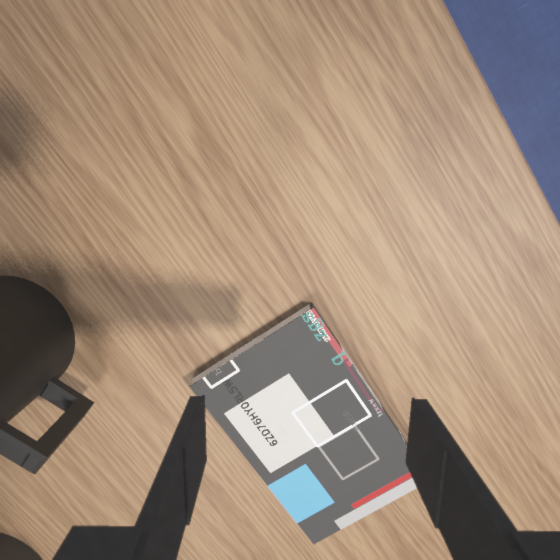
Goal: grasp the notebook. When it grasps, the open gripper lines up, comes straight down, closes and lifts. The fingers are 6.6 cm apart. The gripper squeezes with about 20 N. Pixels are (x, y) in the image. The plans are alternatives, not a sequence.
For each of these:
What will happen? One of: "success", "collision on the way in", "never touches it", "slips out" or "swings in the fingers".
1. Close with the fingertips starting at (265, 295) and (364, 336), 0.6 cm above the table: slips out
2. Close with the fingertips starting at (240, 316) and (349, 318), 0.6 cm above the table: slips out
